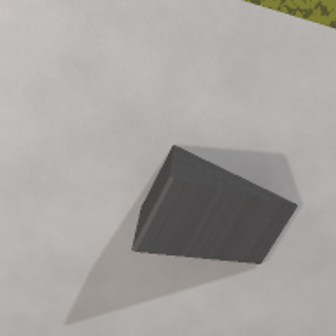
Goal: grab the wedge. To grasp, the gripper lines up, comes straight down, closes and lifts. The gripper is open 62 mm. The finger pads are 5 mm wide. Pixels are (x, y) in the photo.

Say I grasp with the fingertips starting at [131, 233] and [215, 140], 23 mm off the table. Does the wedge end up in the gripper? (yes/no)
yes
